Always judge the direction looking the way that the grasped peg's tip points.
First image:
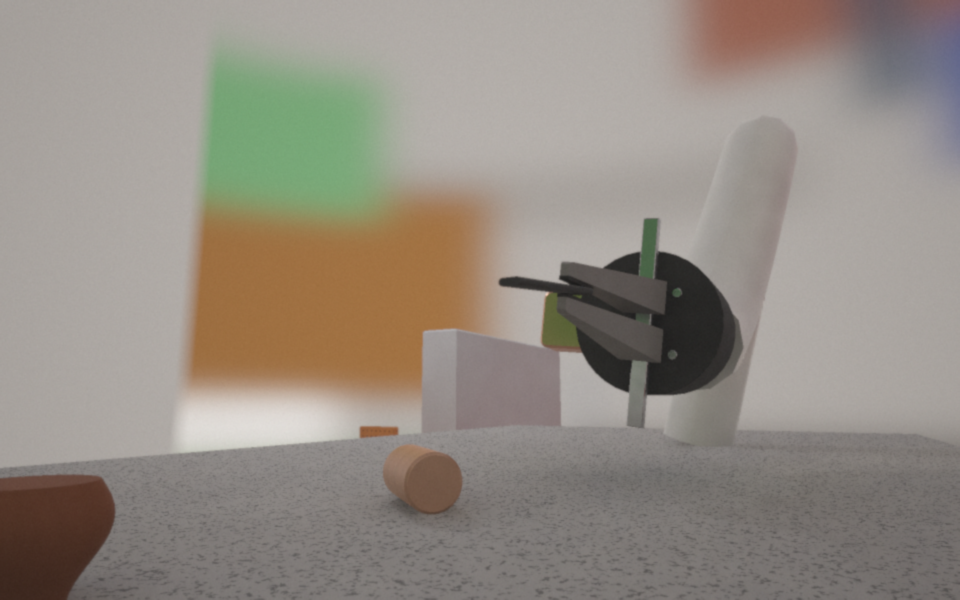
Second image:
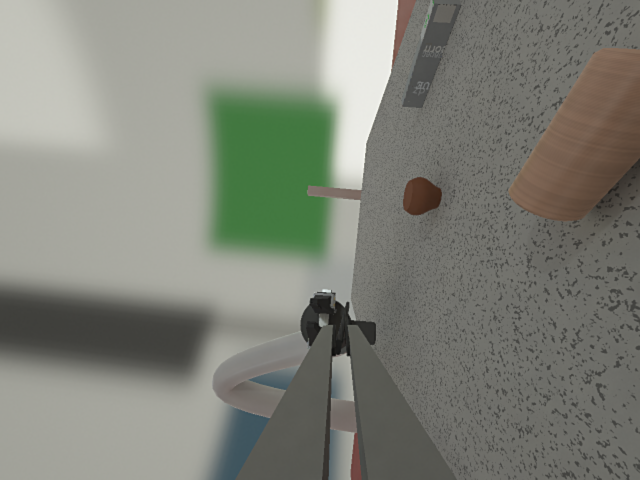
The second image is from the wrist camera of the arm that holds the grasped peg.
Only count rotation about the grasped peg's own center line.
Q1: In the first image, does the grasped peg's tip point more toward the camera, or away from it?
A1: toward
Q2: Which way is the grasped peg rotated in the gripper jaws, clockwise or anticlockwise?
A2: clockwise
